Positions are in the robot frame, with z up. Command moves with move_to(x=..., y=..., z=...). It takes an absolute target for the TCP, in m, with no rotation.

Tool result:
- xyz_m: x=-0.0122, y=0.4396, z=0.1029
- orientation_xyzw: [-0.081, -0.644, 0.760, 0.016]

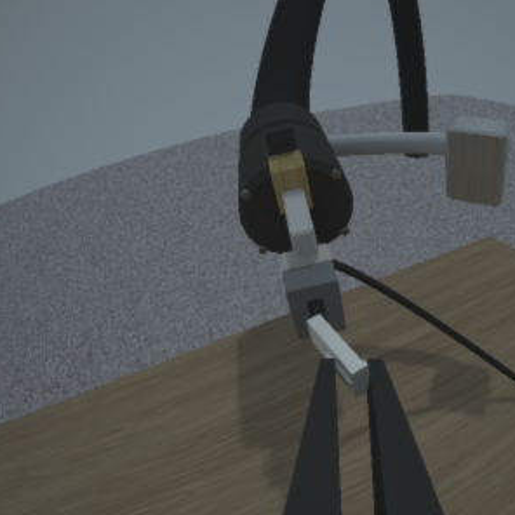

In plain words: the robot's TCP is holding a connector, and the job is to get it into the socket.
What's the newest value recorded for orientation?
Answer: [-0.081, -0.644, 0.760, 0.016]
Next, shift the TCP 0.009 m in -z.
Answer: move_to(x=-0.0122, y=0.4396, z=0.0939)
